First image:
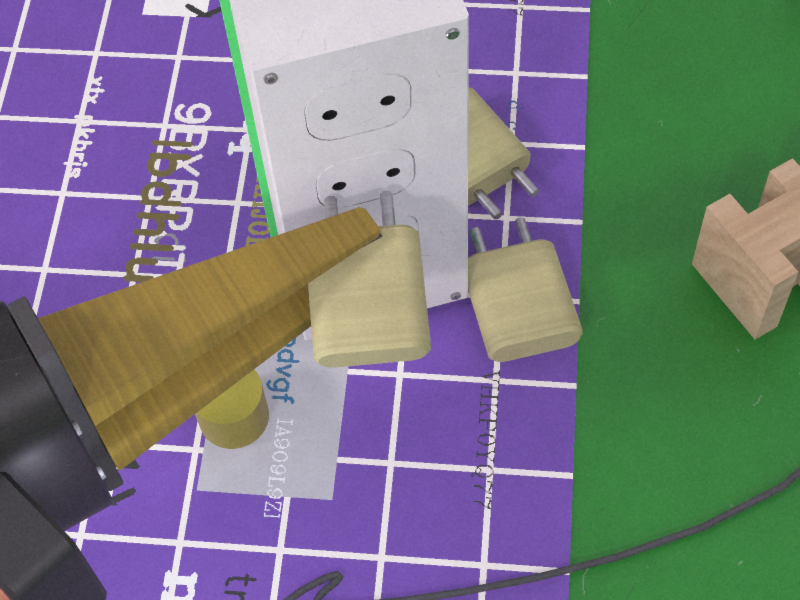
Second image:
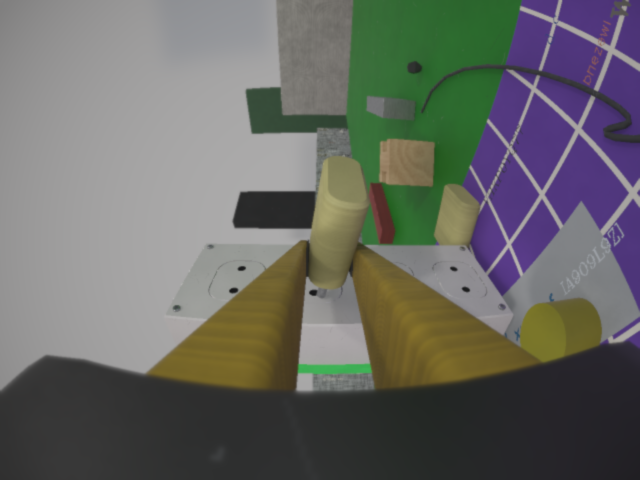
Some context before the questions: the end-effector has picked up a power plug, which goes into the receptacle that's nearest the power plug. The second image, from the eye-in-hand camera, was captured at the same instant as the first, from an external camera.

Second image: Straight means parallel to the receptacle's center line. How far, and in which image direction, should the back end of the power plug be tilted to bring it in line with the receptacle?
8° to the left

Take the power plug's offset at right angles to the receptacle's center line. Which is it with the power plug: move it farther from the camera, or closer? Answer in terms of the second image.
Move it farther from the camera, 3.9 mm.

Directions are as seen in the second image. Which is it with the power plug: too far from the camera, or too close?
Too close to the camera, 3.9 mm.

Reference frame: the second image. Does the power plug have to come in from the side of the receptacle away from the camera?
No

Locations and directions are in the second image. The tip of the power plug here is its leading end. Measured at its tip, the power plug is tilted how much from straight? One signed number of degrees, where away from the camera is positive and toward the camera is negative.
+11°

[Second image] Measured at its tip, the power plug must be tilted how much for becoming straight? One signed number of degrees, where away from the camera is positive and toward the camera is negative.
-11°

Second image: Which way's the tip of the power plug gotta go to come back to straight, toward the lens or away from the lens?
Toward

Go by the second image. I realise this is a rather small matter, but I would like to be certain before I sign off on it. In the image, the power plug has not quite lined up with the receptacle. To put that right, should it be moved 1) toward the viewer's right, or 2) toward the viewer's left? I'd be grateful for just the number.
2

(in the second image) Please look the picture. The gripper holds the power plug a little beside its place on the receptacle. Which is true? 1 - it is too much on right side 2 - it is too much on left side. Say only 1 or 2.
1
